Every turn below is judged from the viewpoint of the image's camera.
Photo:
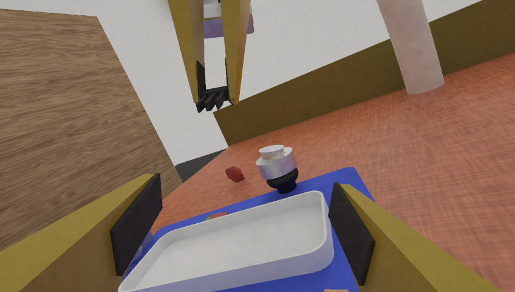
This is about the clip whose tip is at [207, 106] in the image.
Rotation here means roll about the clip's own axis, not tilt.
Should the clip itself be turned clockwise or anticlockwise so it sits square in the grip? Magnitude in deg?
Clockwise, 4°

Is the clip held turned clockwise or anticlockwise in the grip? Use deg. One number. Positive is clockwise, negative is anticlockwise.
-4
